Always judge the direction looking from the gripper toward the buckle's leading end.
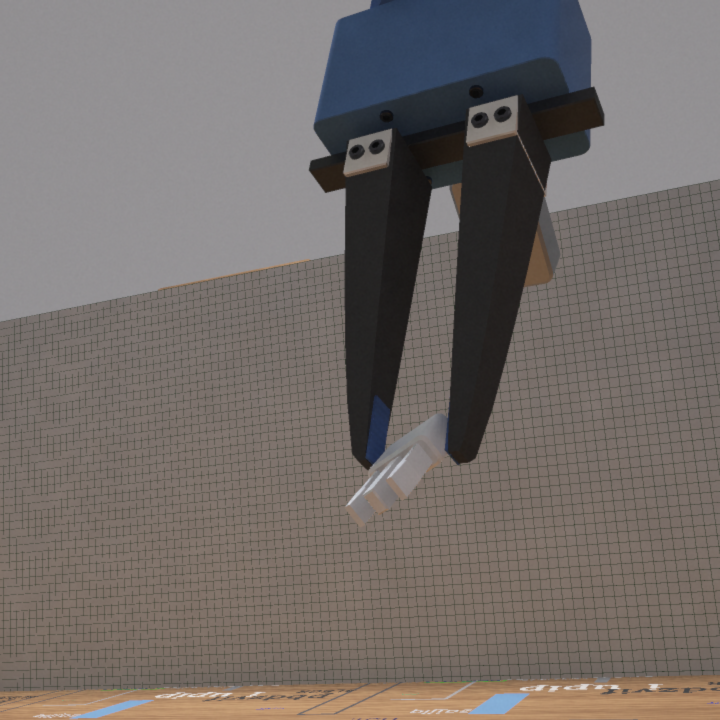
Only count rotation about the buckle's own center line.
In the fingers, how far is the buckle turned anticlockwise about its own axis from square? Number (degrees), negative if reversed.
-26

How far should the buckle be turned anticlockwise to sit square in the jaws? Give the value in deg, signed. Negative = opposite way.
+26
